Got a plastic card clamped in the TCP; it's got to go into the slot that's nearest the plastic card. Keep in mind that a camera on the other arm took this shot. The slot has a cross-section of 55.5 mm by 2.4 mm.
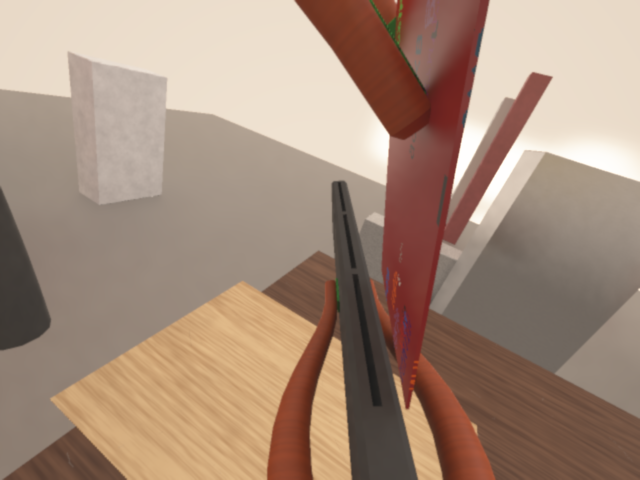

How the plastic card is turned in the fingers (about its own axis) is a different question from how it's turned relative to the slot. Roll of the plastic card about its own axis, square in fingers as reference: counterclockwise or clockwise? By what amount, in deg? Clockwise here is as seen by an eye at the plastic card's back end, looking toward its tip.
16° counterclockwise
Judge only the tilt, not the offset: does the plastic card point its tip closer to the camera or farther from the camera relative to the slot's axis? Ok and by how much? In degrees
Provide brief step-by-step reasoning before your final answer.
If it were straight, the plastic card would be seen about 44° from end-on
It's seen about 41° from end-on
Its back end leans 44 - 41 = 3° closer to the camera, so its tip points farther from the camera
So: 3° farther
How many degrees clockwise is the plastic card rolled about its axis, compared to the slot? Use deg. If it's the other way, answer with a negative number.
4
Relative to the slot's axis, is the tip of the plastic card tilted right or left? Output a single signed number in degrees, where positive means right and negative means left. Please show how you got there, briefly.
Tip at (391, 322)
50 mm back along its center line: (406, 175)
If it were straight, that would be at (409, 171)
The difference has a component of 3.7 px left
At about 4.47 px/mm, that's 3.7 / 4.47 = 0.8 mm
Its back end leans asin(0.8 / 50) = 1° that way, so its tip points right
So: 1
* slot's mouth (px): (363, 323)
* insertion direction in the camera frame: [0.04, 0.86, 0.50]
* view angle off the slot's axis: 44°
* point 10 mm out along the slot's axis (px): (364, 301)
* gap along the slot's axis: 2.9 mm
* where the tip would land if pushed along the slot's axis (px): (391, 329)
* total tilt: 4°
